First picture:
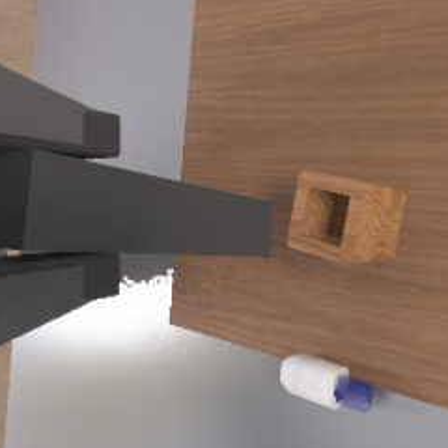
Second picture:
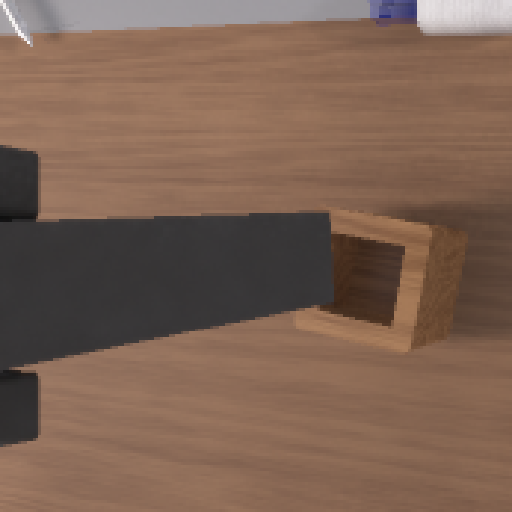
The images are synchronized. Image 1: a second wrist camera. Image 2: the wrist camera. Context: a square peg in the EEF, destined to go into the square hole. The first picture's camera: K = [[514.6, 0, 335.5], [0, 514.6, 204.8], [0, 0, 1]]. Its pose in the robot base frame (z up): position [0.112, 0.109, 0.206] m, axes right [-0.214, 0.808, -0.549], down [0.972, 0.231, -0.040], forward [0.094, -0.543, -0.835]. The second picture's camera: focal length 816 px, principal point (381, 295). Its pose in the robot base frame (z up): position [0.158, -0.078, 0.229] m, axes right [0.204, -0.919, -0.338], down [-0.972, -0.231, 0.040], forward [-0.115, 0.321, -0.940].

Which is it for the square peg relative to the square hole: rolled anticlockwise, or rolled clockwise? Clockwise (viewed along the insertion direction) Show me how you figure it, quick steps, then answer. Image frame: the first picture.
Across its tip, its midline runs from (245, 255) to (249, 201)
Matched to the square hole, that would run from (241, 255) to (254, 202)
So it's rolled about 12° anticlockwise
Answer: Anticlockwise
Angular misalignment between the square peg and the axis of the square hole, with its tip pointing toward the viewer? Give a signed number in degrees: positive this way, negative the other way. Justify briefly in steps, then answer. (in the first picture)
If it were straight, the square peg would be seen about 43° from end-on
It's seen about 33° from end-on
Its back end leans 43 - 33 = 10° toward the viewer, so its tip points away from the viewer
Answer: -10
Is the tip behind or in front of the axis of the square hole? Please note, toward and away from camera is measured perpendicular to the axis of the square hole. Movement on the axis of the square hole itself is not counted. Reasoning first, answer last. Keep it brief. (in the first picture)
The first picture: tip at (247, 228), square hole at (324, 216)
The second picture: tip at (295, 257), square hole at (360, 278)
Let g be the gap along the axis, d the offset away from the first picture's camera, and s the offset downward in the first picture
s ≈ 5.2 mm
In the first picture it looks 25.4 mm out along the axis: 0.57 g + 0.82 d - 0.02 s = 25.4
In the second picture it looks 13.0 mm out along the axis: 0.36 g - 0.93 d - 0.04 s = 13.0
Solving: g = 41.9 mm, d = 2.0 mm
Answer: Behind
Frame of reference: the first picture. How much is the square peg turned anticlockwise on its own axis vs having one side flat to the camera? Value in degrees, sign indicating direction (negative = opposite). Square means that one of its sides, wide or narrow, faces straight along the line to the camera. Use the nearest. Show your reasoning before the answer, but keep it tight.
Across its tip, its midline runs from (245, 255) to (249, 201)
Square to the camera, that would run from (244, 255) to (251, 202)
So it's rolled about 4° anticlockwise
Answer: 4
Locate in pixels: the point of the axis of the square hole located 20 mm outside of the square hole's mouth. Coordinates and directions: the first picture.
(293, 214)
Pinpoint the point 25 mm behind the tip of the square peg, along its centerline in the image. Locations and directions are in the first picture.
(200, 223)
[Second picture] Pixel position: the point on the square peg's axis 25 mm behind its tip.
(211, 266)
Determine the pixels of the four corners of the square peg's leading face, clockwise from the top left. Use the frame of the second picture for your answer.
(258, 214), (330, 211), (334, 302), (262, 300)
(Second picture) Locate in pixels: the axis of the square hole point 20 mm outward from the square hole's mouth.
(329, 280)
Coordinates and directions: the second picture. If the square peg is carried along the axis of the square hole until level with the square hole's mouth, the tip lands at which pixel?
(368, 258)
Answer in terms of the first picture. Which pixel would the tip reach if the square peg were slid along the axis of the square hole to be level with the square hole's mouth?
(319, 228)
